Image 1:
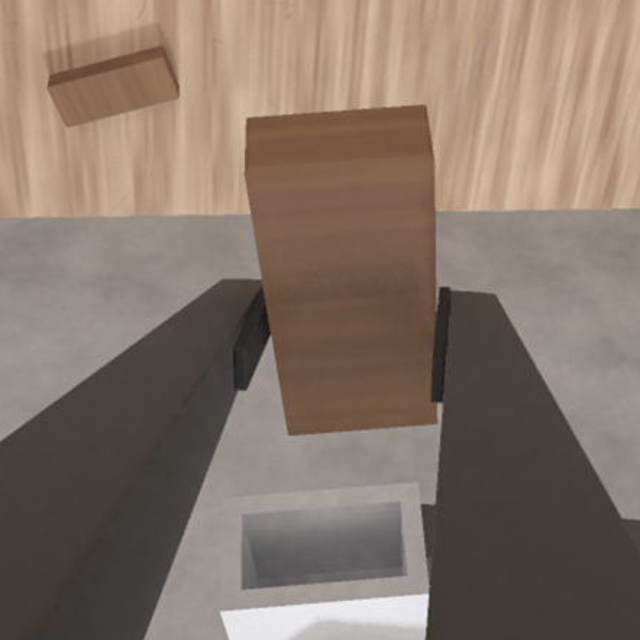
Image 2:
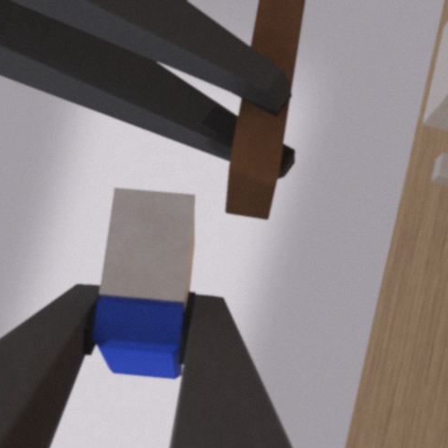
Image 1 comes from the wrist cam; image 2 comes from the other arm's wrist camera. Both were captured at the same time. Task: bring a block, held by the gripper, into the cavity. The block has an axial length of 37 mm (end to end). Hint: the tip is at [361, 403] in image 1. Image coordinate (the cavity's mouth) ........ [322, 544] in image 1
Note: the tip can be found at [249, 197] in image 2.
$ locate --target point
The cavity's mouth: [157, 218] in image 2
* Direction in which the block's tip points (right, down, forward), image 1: [0.04, 0.71, 0.70]
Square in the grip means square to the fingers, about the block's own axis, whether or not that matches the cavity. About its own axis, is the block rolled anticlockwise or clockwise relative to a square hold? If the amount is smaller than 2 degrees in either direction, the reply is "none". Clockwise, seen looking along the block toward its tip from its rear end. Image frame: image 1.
Anticlockwise
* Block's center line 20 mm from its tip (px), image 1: [350, 275]
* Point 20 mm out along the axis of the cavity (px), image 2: [170, 110]
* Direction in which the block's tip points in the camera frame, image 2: [-0.18, 0.93, -0.33]
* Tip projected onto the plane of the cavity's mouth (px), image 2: [248, 213]
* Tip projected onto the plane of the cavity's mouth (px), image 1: [362, 417]
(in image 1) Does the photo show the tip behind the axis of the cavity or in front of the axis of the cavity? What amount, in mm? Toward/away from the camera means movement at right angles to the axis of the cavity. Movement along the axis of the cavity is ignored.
14.0 mm behind
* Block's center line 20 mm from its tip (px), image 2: [267, 88]
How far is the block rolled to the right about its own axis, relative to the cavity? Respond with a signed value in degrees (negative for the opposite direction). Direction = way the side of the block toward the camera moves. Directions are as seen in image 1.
0
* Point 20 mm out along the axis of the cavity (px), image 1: [307, 442]
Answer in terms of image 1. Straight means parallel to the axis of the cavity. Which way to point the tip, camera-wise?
Away from the camera.
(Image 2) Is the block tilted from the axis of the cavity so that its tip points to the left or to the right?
Left
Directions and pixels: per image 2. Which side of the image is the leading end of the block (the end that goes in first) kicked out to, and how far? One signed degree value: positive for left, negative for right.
5°
